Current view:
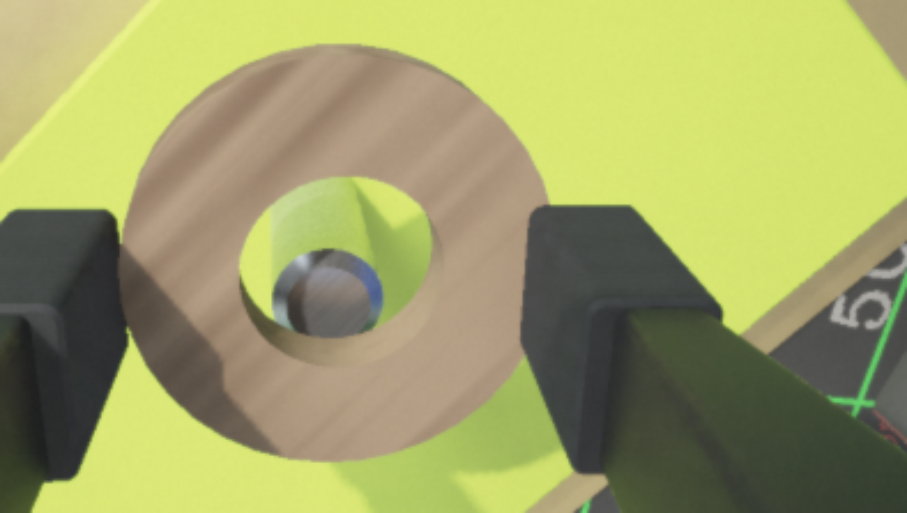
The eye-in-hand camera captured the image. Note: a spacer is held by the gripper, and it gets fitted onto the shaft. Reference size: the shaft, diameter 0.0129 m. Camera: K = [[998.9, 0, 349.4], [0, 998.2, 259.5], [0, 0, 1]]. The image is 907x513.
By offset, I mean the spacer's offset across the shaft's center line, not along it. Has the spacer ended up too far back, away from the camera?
No
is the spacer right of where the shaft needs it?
yes
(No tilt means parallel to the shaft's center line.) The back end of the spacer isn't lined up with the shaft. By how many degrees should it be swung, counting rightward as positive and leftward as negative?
-2°
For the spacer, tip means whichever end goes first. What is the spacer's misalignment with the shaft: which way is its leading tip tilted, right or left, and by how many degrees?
Left, 2 degrees
